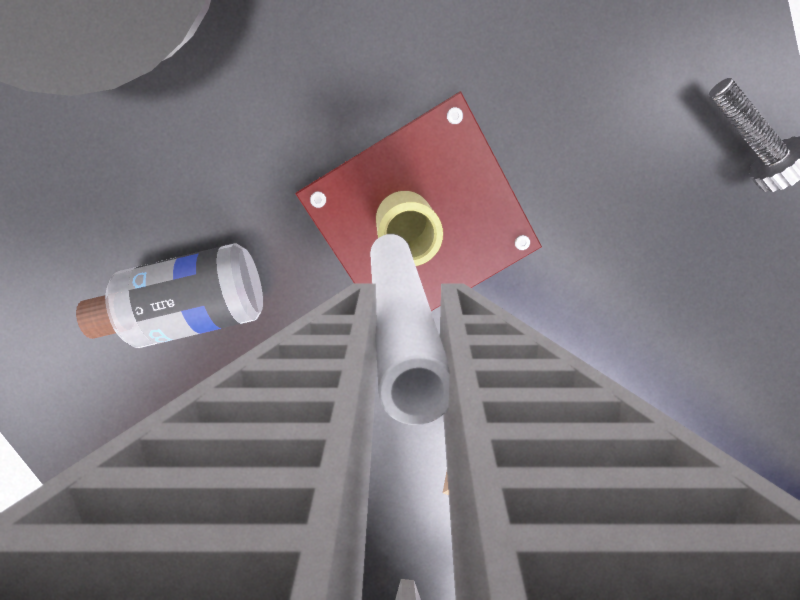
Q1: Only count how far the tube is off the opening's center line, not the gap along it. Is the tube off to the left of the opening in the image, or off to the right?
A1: It's off to the left.
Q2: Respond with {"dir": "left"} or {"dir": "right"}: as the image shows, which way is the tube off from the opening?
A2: {"dir": "left"}
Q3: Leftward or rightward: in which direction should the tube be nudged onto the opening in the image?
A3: Rightward
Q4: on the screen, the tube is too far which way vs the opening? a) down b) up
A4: a
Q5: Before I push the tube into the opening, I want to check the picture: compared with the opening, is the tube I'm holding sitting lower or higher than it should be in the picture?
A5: lower
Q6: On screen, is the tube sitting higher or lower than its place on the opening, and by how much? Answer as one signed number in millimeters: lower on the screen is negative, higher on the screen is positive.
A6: -5.2 mm
